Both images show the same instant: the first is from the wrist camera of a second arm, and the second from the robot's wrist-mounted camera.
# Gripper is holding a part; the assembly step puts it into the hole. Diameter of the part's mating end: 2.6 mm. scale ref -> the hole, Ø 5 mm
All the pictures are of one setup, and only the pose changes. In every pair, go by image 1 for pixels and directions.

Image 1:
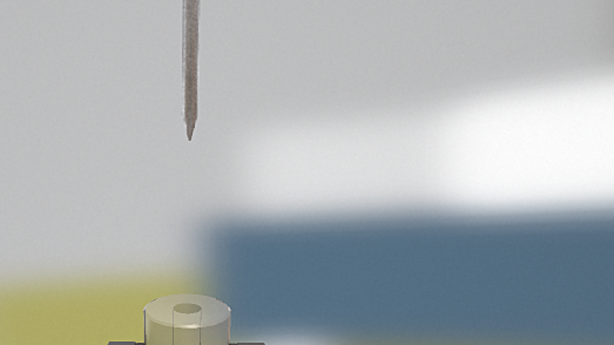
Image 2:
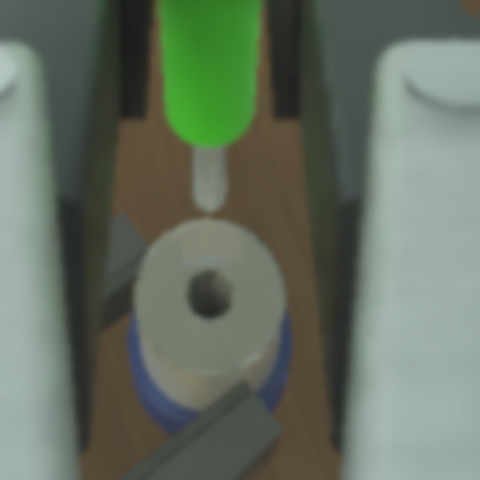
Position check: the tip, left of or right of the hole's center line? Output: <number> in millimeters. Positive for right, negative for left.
0
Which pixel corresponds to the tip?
(189, 140)
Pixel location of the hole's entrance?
(187, 308)
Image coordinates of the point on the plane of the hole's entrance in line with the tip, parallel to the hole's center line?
(187, 308)
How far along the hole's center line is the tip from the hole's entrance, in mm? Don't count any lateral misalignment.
29 mm

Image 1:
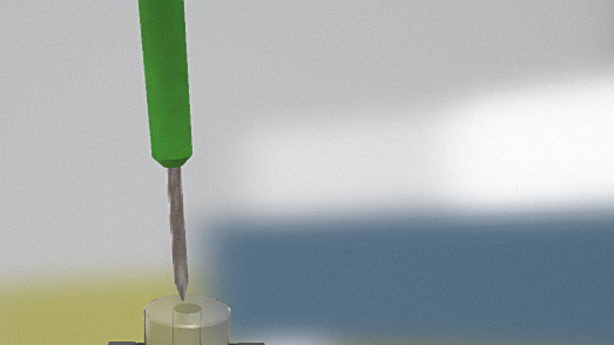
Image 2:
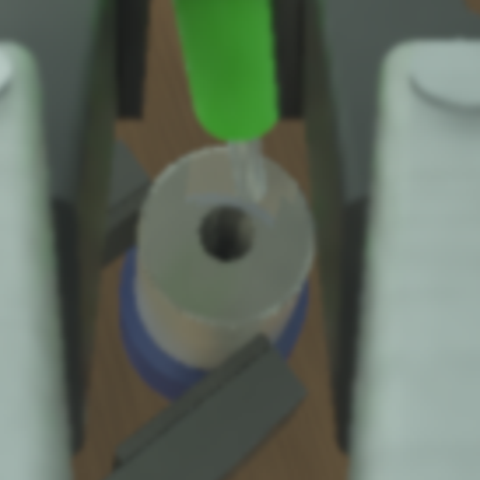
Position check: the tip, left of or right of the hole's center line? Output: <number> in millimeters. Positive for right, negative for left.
-1
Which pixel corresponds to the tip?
(182, 300)
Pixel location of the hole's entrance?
(187, 308)
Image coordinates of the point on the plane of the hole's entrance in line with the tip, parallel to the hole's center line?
(182, 301)
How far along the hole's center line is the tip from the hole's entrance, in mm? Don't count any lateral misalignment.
0 mm
